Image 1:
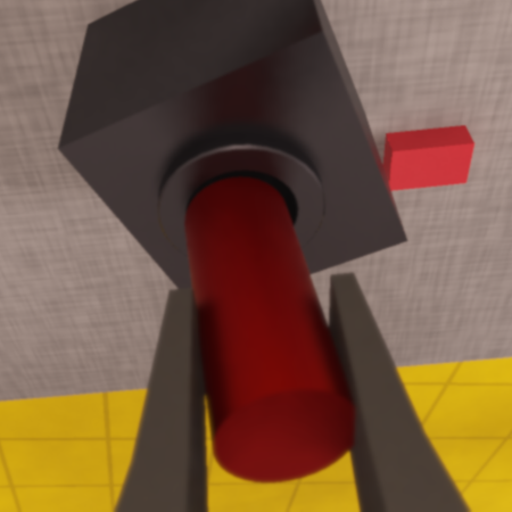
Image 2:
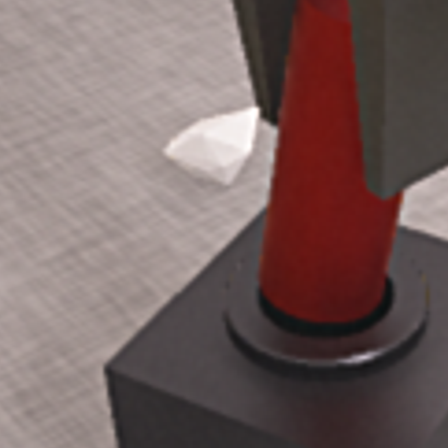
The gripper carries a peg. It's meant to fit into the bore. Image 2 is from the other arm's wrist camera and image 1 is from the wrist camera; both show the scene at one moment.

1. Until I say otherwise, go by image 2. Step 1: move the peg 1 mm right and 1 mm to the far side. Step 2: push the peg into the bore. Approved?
No. That move goes the wrong way. Tilt the peg's rear end 9 degrees left, pivoting on its leading end. Shift the peg 1 mm right and 1 mm to the near side. Then guide it straight in.
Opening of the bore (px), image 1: (242, 214)
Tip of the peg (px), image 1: (236, 221)
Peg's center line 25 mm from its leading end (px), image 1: (256, 307)
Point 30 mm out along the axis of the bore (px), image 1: (252, 336)
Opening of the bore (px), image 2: (326, 293)
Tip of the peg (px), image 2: (320, 281)
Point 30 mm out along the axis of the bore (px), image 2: (322, 136)
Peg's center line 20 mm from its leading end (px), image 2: (338, 180)
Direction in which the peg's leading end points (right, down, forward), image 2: [-0.14, 0.72, 0.68]
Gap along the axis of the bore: 2 mm
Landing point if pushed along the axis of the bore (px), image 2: (320, 290)
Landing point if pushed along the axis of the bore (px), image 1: (236, 215)
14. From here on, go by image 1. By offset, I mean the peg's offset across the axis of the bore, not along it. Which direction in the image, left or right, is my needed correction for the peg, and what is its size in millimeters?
Right, 1 mm
